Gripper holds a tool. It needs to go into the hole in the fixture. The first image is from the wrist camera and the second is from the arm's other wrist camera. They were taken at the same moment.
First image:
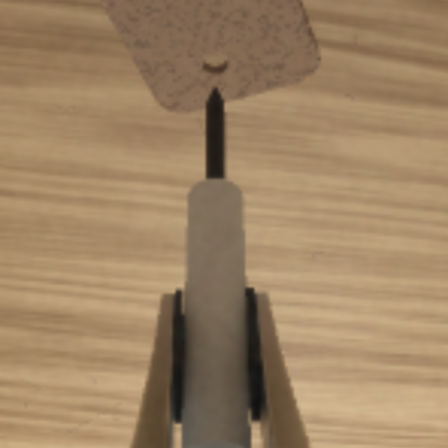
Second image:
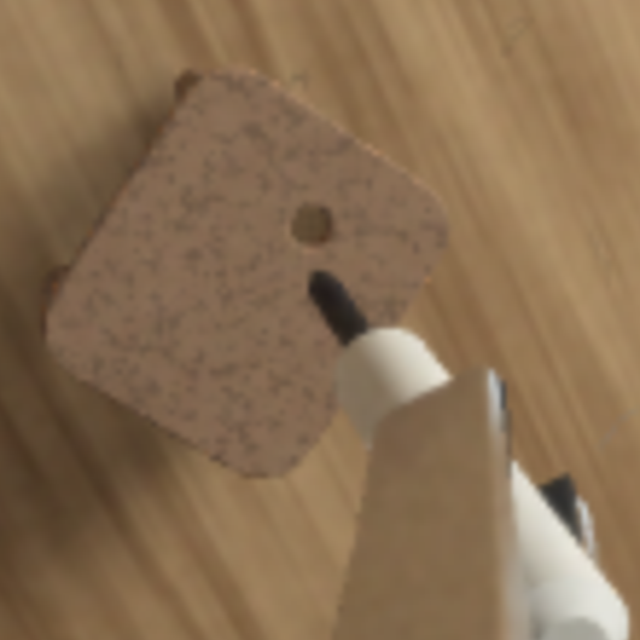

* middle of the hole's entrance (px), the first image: [215, 63]
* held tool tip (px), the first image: [215, 87]
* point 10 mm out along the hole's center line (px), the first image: [216, 95]
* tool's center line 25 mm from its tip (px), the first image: [215, 171]
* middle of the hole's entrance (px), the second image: [311, 227]
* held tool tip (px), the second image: [314, 273]
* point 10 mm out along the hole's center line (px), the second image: [335, 247]
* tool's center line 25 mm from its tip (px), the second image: [366, 351]
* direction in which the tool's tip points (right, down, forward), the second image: [-0.27, -0.31, 0.91]
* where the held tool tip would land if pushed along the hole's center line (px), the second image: [287, 249]
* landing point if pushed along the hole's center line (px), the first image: [214, 49]
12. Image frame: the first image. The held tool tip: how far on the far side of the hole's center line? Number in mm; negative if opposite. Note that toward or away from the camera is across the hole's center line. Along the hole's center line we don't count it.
-3.7
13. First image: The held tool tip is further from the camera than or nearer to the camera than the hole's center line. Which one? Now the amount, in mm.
3.7 mm nearer
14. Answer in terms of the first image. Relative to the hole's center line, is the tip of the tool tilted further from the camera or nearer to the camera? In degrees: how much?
5° further
